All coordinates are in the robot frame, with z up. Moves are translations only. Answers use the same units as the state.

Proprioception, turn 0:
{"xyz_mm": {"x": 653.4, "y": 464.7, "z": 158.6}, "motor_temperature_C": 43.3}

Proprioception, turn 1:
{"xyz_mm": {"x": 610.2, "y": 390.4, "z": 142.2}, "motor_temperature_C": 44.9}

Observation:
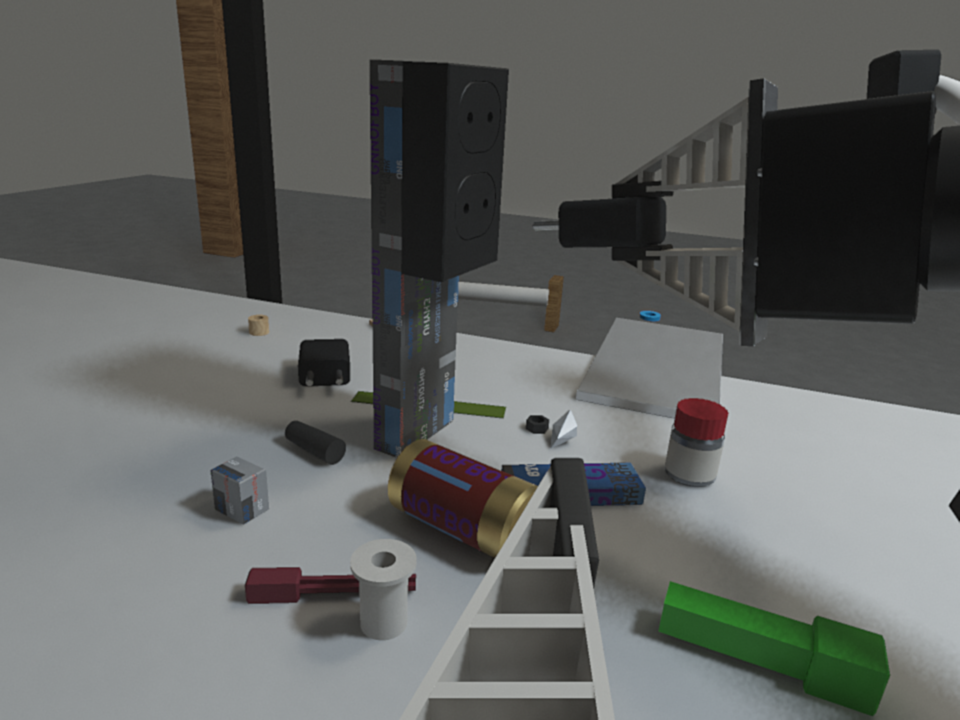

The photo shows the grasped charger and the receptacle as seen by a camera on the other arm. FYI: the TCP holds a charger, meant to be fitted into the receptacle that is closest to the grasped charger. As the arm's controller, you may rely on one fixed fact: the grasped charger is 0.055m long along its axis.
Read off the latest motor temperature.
44.9 C
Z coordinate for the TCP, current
142.2
